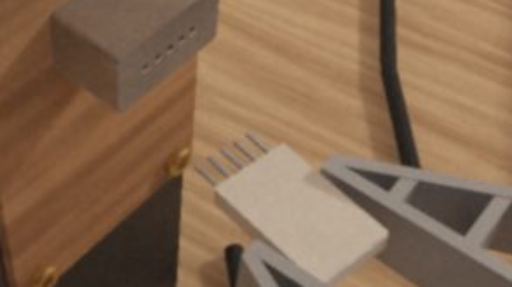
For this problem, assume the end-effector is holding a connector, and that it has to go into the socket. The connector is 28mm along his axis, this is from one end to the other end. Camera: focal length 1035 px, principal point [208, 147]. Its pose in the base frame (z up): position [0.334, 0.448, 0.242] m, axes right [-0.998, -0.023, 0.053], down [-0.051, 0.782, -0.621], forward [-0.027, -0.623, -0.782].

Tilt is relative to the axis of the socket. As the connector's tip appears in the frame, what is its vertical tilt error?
Tip tilted up
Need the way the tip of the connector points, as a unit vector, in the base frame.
[0.66, -0.75, -0.07]
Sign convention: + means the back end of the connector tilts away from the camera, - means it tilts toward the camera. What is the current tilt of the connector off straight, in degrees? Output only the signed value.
-9
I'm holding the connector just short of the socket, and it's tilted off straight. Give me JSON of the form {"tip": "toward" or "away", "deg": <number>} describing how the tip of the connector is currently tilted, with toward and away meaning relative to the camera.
{"tip": "away", "deg": 9}
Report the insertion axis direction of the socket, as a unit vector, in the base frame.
[0.78, -0.63, 0.00]
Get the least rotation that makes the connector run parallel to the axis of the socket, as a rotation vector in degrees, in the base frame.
[-2, -3, 10]
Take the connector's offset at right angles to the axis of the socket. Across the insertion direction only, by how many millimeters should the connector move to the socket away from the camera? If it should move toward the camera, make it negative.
-11.8 mm
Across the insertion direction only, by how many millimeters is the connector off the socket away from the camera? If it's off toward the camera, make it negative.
+11.8 mm
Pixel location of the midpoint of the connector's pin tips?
[222, 149]
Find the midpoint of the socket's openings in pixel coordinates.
[170, 48]
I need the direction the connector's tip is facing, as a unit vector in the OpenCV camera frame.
[-0.65, -0.58, 0.50]
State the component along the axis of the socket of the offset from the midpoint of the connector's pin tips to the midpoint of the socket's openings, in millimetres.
10.9 mm
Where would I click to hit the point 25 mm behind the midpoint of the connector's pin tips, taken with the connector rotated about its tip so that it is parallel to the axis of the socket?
[356, 242]
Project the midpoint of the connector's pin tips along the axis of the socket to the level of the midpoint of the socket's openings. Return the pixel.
[168, 111]
